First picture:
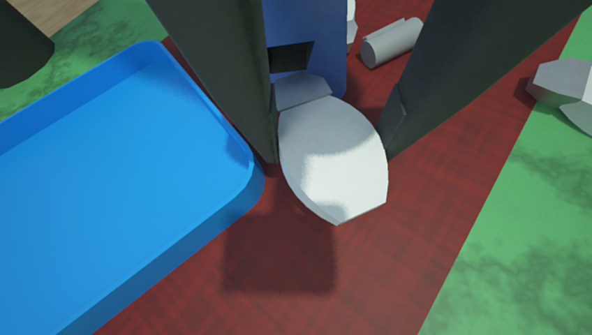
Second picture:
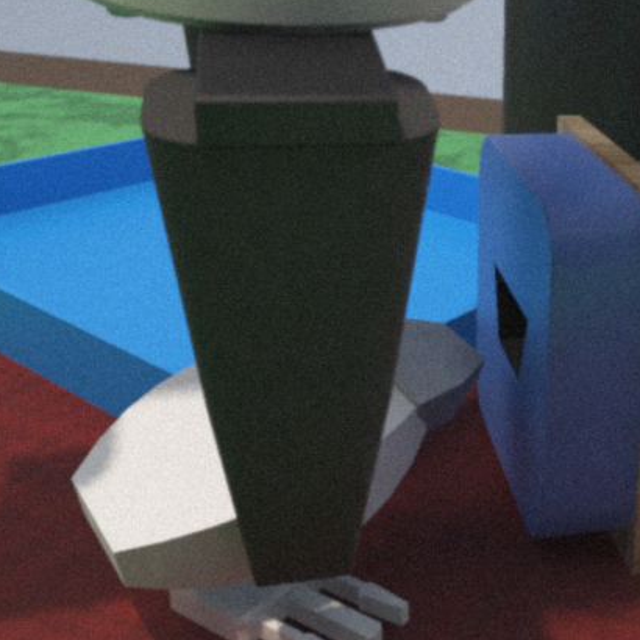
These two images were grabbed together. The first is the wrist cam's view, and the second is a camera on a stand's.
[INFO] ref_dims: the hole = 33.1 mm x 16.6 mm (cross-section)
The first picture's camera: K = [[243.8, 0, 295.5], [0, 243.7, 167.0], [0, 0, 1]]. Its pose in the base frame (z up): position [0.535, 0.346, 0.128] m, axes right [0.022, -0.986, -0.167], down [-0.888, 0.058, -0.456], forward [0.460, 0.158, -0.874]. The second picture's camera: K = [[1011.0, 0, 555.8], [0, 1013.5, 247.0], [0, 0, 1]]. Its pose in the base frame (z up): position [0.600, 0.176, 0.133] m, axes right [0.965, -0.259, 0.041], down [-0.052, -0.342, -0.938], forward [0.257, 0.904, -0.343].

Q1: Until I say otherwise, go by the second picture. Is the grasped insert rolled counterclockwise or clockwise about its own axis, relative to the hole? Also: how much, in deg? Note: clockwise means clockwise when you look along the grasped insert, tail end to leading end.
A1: 11° clockwise

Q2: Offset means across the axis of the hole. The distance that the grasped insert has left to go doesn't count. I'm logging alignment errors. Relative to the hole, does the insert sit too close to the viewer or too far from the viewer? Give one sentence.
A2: It sits too far from the viewer.

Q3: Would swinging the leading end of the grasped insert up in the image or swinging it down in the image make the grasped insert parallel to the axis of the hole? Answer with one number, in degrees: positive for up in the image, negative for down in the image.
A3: -19

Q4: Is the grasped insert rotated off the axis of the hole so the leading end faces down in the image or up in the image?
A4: Up

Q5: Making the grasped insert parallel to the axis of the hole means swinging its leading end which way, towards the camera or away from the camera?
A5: Towards

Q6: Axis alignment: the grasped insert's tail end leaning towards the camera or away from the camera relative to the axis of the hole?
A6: Towards
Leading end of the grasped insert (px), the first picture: (289, 80)
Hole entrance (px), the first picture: (285, 59)
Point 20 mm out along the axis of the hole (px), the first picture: (283, 87)
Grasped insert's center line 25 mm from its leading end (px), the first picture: (309, 117)
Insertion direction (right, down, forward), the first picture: [0.02, -0.89, 0.46]
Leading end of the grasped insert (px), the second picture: (464, 353)
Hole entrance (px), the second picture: (509, 324)
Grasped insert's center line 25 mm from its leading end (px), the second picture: (361, 403)
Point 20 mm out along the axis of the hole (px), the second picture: (415, 331)
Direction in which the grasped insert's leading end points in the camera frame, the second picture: [0.77, -0.34, 0.54]
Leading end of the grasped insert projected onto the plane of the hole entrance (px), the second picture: (509, 350)
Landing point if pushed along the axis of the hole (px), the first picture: (289, 67)

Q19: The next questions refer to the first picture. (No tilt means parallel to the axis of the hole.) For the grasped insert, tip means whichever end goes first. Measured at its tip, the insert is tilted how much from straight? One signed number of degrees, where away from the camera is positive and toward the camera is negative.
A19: -4°

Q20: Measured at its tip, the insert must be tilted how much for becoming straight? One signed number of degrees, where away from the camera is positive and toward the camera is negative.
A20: +4°

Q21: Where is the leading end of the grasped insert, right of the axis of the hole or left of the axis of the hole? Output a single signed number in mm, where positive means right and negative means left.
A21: 2.6

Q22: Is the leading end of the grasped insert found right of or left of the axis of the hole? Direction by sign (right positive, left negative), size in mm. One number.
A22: 2.6
